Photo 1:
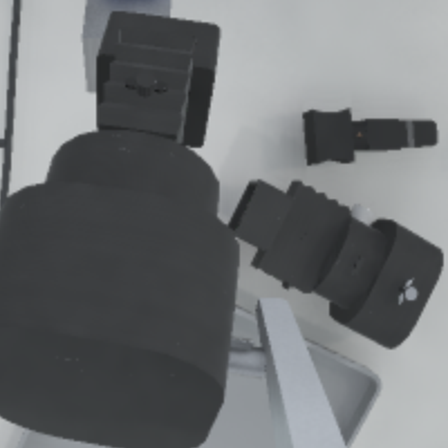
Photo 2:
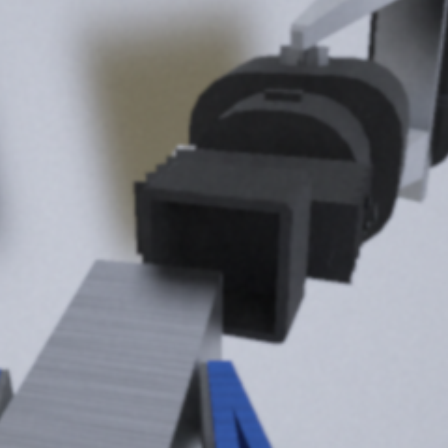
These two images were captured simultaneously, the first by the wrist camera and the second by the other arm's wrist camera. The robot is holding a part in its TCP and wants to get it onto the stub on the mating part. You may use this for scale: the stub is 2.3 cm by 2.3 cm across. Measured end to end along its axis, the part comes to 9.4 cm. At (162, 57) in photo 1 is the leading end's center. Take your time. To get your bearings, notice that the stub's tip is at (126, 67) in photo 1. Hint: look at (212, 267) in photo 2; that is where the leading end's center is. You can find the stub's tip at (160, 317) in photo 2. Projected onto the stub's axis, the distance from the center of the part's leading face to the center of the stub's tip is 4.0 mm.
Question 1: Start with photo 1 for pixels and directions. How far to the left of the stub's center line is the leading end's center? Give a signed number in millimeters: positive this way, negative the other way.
-9.4

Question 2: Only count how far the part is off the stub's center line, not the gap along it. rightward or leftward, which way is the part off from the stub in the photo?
rightward

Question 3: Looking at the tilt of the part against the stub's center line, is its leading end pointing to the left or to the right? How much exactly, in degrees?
Right, 7 degrees

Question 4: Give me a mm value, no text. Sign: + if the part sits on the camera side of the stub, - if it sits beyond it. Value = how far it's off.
9.2

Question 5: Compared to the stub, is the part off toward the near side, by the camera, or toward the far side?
Toward the near side, 9.2 mm.

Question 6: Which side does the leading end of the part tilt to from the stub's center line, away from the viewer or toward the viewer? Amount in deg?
Away, 7 degrees
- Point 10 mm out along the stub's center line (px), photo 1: (124, 95)
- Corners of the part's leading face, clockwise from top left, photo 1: (109, 9), (222, 24), (209, 102), (109, 88)
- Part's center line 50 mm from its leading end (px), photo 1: (130, 209)
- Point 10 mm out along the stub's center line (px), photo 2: (172, 287)
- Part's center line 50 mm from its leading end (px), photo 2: (275, 181)
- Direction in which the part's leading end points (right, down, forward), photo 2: [-0.38, 0.36, -0.85]
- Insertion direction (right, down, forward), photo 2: [-0.25, 0.48, -0.84]
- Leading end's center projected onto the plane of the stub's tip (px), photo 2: (208, 279)
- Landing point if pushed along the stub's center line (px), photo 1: (162, 46)

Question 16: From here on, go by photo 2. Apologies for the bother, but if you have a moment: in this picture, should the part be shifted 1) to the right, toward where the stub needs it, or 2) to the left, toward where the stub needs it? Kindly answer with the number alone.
2

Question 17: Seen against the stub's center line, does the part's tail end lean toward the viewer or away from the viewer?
Away

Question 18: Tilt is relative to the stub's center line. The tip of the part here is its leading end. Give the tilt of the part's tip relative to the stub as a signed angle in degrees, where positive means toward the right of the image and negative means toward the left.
-9°

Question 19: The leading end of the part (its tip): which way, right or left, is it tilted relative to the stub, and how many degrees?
Left, 9°
